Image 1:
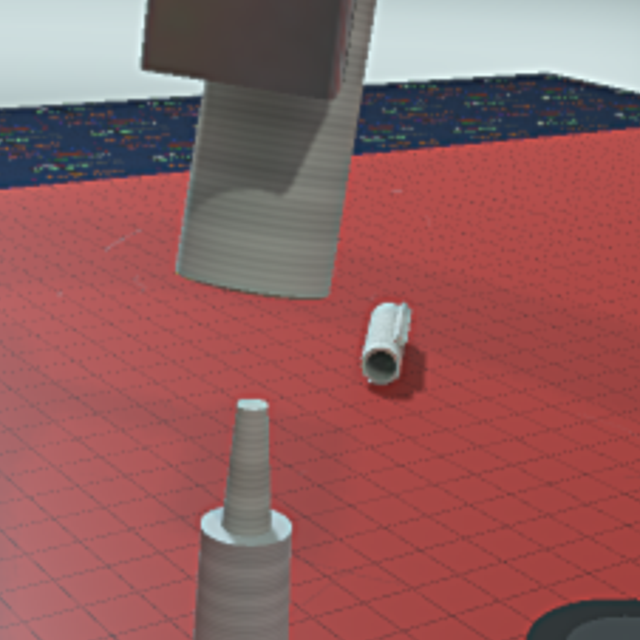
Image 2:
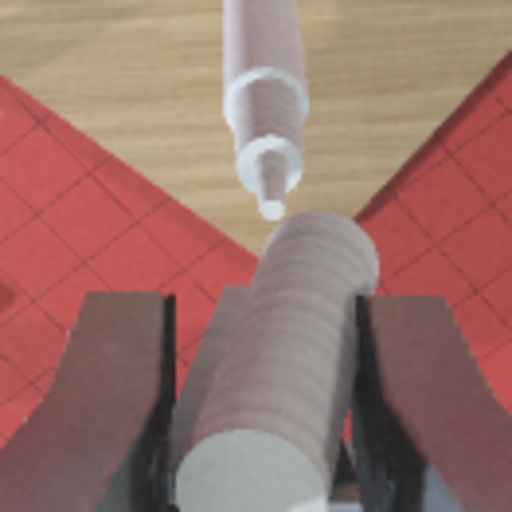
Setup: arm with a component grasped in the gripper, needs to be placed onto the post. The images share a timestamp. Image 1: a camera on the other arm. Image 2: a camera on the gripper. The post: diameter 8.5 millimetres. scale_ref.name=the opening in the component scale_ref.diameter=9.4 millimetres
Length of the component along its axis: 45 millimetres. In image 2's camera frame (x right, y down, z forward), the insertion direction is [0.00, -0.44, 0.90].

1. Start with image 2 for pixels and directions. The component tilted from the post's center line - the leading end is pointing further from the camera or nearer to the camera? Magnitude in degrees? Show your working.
Leading end at (320, 264)
30 mm back along its center line: (278, 404)
If it were straight, that would be at (338, 433)
The difference has a component of 29.7 px nearer to the camera
At about 9.37 px/mm, that's 29.7 / 9.37 = 3.2 mm
Its tail end leans asin(3.2 / 30) = 6° that way, so its leading end points further from the camera
Answer: Further, 6°

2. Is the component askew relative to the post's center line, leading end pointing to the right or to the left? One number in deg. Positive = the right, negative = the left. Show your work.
Leading end at (320, 264)
30 mm back along its center line: (278, 404)
If it were straight, that would be at (338, 433)
The difference has a component of 57.4 px to the left
At about 11.4 px/mm, that's 57.4 / 11.4 = 5.0 mm
Its tail end leans asin(5.0 / 30) = 10° that way, so its leading end points to the right
Answer: 10

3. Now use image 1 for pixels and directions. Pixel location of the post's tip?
(252, 404)

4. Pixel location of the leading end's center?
(251, 285)

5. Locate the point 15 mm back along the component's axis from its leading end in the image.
(281, 94)

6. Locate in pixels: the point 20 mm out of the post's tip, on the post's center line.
(264, 168)

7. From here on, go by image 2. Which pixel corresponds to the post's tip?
(272, 210)

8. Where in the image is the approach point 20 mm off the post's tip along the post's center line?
(278, 305)

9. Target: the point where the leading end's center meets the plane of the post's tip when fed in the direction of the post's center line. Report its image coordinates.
(315, 211)

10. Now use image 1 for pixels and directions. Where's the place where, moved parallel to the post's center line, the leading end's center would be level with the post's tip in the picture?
(244, 425)
